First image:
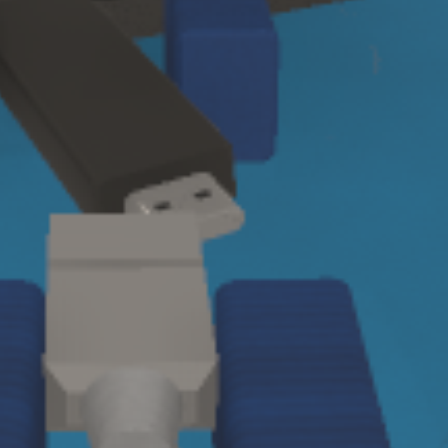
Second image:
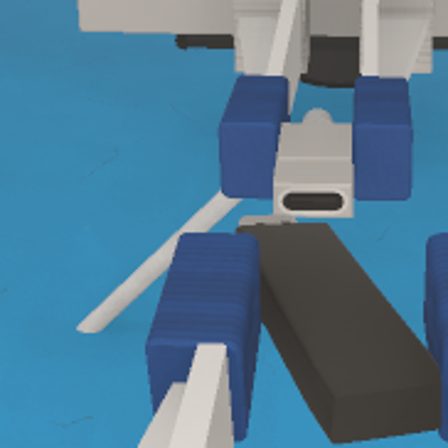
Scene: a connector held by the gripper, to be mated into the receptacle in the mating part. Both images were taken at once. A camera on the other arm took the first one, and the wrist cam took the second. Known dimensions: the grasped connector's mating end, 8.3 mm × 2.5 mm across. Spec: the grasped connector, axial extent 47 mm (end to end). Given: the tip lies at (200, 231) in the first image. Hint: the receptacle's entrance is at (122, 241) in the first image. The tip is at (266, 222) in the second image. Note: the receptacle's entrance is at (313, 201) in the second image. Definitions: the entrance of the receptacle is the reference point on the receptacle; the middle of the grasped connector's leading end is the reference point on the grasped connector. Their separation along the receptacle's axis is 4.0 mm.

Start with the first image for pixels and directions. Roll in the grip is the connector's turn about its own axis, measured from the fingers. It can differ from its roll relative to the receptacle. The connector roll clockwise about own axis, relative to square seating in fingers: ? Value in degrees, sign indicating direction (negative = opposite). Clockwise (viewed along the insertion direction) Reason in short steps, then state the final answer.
Across its tip, its midline runs from (153, 244) to (245, 217)
Square in the fingers, that would run from (153, 240) to (245, 221)
So it's rolled about 6° clockwise
Final answer: +6

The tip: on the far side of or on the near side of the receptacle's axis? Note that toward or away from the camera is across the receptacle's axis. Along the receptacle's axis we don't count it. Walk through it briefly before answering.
The first image: tip at (200, 231), receptacle at (122, 241)
The second image: tip at (266, 222), receptacle at (313, 201)
Let g be the gap along the axis, d the offset away from the first image's camera, and s the offset to the right in the first image
s ≈ 6.3 mm
In the first image it looks 0.6 mm out along the axis: 0.48 g - 0.88 d + 0.04 s = 0.6
In the second image it looks 3.4 mm out along the axis: 0.47 g + 0.88 d - 0.03 s = 3.4
Solving: g = 4.1 mm, d = 1.9 mm
Final answer: Far side

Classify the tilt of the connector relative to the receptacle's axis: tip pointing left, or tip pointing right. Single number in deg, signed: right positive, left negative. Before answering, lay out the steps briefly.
Tip at (200, 231)
30 mm back along its center line: (79, 86)
If it were straight, that would be at (179, 91)
The difference has a component of 98.4 px left
At about 10.13 px/mm, that's 98.4 / 10.13 = 9.7 mm
Its rear end leans asin(9.7 / 30) = 19° that way, so its tip points right
Final answer: +19

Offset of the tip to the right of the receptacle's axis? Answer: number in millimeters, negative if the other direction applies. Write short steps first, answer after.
Tip at (200, 231), receptacle at (122, 241)
Gap along the axis ≈ 4.0 mm
Pushed straight in, it lands at (203, 254)
Its miss has a component of 79.2 px right
Scale that way ≈ 12.56 px/mm
Offset = 79.2 / 12.56 = 6.3 mm
Final answer: +6.3

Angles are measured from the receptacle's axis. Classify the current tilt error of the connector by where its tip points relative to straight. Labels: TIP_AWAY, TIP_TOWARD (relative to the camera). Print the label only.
TIP_AWAY

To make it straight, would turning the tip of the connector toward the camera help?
Yes
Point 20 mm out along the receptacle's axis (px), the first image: (117, 139)
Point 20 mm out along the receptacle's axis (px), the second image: (308, 274)
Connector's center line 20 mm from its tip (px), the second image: (309, 288)
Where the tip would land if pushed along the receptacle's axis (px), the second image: (268, 208)

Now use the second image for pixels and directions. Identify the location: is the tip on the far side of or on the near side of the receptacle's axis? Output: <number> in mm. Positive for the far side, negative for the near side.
+2.0

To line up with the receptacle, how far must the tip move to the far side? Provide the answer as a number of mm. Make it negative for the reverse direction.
-2.0

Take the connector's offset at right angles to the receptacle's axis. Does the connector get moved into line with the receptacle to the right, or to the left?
right
